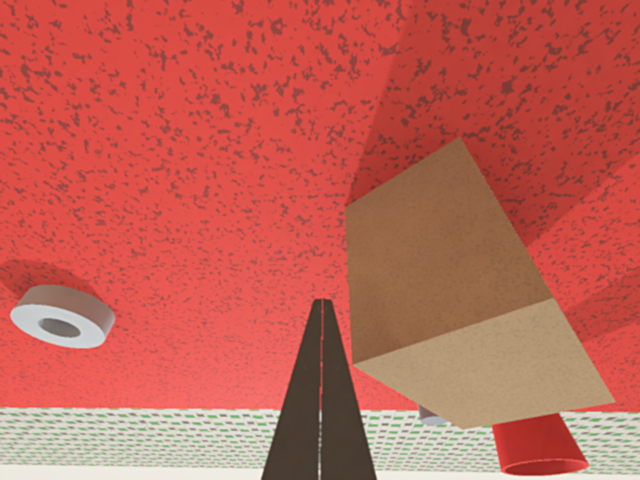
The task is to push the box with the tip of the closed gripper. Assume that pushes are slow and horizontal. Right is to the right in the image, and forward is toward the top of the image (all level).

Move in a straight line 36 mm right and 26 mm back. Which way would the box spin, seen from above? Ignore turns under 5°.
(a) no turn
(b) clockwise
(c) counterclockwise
a
